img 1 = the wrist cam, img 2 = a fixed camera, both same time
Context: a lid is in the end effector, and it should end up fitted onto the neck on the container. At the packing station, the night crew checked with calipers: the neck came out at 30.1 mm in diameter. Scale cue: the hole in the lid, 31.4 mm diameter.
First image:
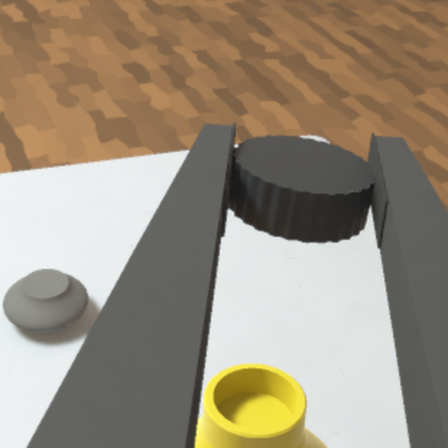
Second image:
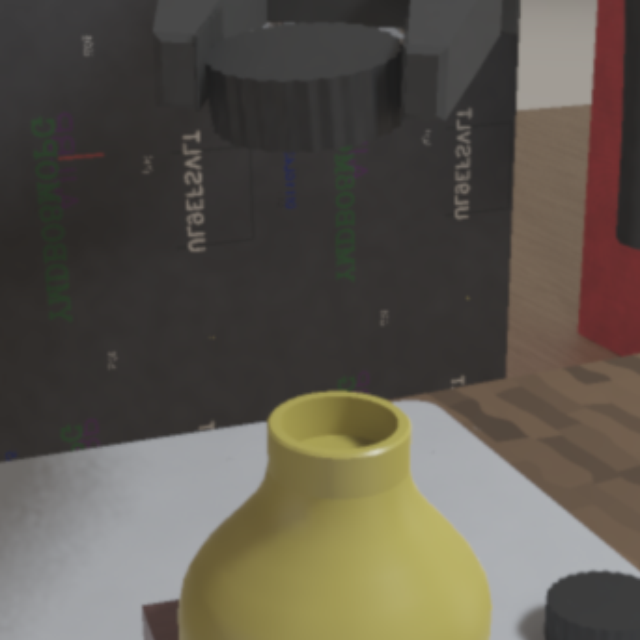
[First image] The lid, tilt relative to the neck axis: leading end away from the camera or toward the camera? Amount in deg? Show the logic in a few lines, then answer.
If it were straight, the lid would be seen about 60° from end-on
It's seen about 65° from end-on
Its rear end leans 65 - 60 = 5° away from the camera, so its leading end points toward the camera
Answer: 5° toward

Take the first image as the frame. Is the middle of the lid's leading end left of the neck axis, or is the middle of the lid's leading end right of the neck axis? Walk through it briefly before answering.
Leading end at (296, 208), neck at (255, 397)
Gap along the axis ≈ 63.6 mm
Pushed straight on, it lands at (277, 398)
Its miss has a component of 22.3 px right
Scale that way ≈ 3.46 px/mm
Offset = 22.3 / 3.46 = 6.4 mm
Answer: right

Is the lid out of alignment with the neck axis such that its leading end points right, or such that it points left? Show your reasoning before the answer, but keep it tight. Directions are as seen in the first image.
Leading end at (296, 208)
10 mm back along its center line: (302, 173)
If it were straight, that would be at (299, 173)
The difference has a component of 3.3 px right
At about 3.99 px/mm, that's 3.3 / 3.99 = 0.8 mm
Its rear end leans asin(0.8 / 10) = 5° that way, so its leading end points left
Answer: left

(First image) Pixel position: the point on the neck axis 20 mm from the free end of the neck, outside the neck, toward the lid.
(259, 342)

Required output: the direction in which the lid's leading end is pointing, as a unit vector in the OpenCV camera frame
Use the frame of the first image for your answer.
[-0.14, 0.92, 0.35]

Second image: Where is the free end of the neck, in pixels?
(339, 421)

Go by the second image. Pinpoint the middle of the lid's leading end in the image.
(309, 118)

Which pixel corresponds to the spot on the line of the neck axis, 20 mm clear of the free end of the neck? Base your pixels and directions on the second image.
(340, 333)

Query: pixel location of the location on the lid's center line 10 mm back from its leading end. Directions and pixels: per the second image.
(304, 65)

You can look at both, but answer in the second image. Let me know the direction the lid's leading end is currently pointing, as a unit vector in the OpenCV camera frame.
[0.03, 0.84, 0.53]

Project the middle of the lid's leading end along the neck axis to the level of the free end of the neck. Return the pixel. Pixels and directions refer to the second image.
(308, 420)
